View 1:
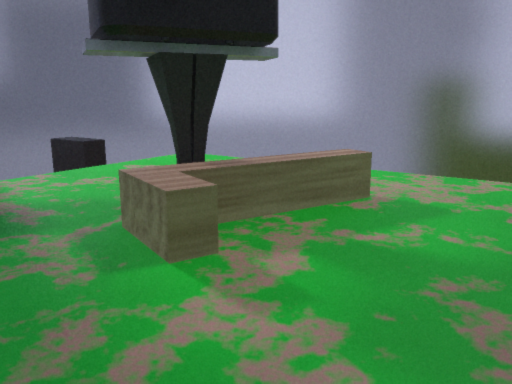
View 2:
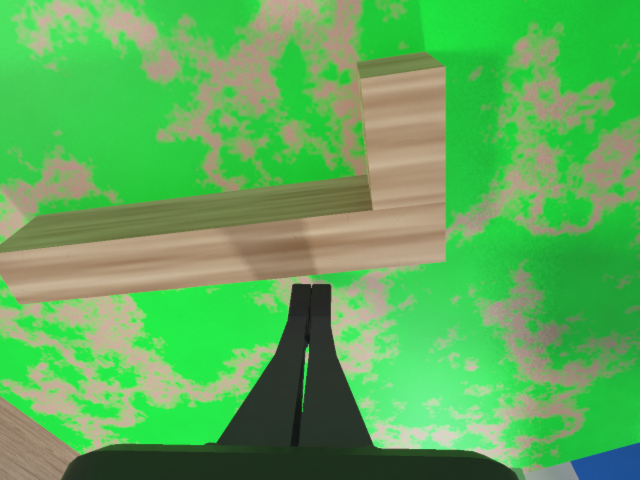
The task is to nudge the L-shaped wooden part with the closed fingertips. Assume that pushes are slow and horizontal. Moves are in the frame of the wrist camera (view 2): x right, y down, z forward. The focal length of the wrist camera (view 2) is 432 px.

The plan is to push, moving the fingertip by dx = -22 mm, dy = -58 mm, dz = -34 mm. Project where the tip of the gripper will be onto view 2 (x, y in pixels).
(242, 122)

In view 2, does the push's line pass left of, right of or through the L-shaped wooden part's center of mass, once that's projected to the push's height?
Right of it

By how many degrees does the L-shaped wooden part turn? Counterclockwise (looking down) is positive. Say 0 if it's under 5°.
22

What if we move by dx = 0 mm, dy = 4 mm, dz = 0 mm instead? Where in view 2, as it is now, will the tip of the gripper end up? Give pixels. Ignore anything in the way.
(311, 300)
